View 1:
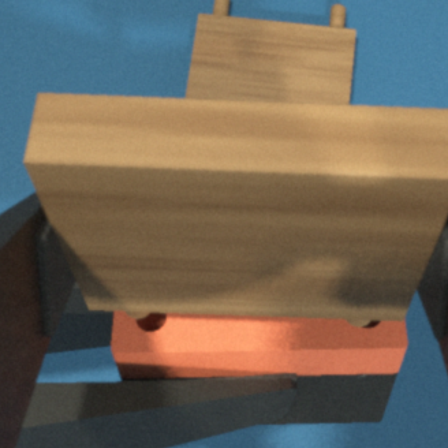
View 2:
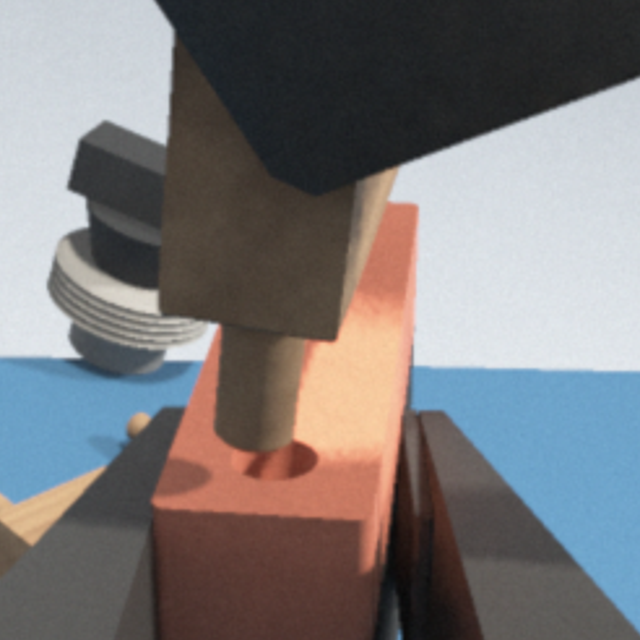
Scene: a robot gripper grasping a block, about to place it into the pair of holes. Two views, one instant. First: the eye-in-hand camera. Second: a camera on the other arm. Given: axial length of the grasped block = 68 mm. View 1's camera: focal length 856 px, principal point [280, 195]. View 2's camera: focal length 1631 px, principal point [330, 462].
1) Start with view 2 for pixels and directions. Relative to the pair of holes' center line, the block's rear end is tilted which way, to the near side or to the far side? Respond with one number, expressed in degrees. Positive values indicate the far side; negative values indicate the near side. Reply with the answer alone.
-1

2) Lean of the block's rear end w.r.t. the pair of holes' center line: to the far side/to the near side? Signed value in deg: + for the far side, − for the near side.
-1

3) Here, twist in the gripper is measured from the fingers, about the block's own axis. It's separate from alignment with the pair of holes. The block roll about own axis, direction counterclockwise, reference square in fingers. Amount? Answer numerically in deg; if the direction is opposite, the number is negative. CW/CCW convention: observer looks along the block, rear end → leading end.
-2

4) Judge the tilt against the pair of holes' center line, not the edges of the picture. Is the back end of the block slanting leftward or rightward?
It slants rightward.

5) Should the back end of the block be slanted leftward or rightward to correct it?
It should be slanted leftward.

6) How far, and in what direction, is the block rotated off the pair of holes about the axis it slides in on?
3 degrees clockwise

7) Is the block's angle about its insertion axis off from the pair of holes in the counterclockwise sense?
No.

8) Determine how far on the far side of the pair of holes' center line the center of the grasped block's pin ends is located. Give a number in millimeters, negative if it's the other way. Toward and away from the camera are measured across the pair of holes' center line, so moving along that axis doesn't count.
-2.5

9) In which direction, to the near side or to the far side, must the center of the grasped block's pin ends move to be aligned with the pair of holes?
far side
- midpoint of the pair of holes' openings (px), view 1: [259, 316]
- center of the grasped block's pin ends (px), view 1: [248, 310]
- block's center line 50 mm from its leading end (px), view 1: [246, 195]
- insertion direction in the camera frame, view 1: [-0.02, 0.57, 0.82]
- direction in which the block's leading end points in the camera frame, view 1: [-0.03, 0.49, 0.87]
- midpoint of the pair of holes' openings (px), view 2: [309, 327]
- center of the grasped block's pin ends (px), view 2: [307, 307]
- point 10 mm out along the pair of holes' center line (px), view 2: [309, 219]
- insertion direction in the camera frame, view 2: [-0.01, 0.87, 0.50]
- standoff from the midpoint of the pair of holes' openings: 3.0 mm
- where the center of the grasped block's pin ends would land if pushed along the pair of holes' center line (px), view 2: [307, 339]
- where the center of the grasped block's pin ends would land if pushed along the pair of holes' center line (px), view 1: [248, 316]

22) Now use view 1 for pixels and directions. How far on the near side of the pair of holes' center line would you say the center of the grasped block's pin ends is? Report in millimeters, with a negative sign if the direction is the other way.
0.1
